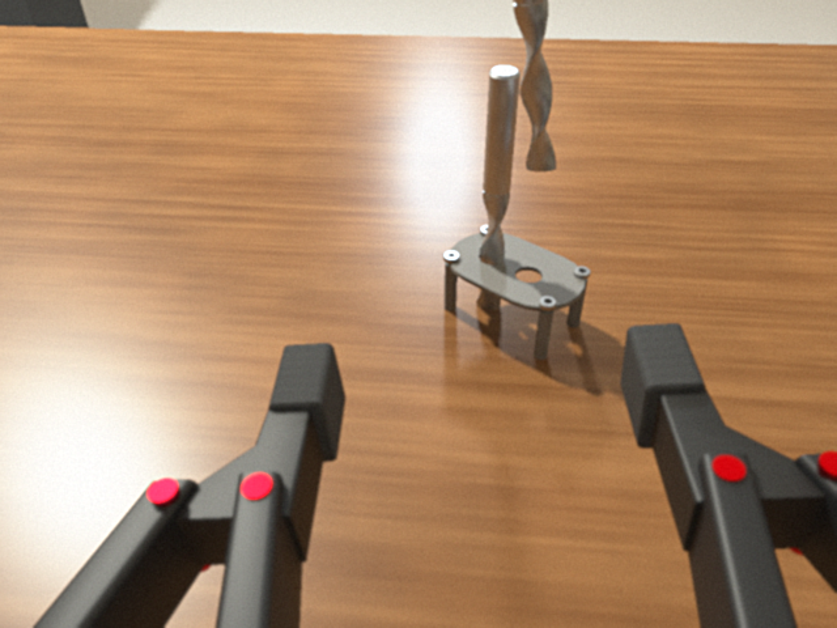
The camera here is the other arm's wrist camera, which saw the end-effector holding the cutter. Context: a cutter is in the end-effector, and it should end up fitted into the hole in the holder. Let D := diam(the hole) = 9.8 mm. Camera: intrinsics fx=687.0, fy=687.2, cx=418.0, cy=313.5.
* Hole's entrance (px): (528, 274)
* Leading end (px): (541, 168)
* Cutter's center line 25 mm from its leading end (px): (536, 93)
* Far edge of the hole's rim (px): (529, 266)
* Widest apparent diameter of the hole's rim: 27 px
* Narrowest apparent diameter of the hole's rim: 16 px
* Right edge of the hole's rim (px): (542, 275)
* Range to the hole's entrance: 24.9 cm
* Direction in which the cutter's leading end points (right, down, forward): [0.17, 0.75, 0.64]
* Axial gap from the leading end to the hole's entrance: 42.0 mm
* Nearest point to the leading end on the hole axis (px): (541, 168)
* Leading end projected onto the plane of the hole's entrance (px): (528, 274)
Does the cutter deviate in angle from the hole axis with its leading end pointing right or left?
Right
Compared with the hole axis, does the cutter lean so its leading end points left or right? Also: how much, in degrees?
9 degrees right
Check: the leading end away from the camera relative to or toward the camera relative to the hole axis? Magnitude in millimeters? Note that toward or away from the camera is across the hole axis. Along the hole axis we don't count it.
0.0 mm
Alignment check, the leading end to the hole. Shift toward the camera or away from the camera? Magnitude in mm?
0.0 mm
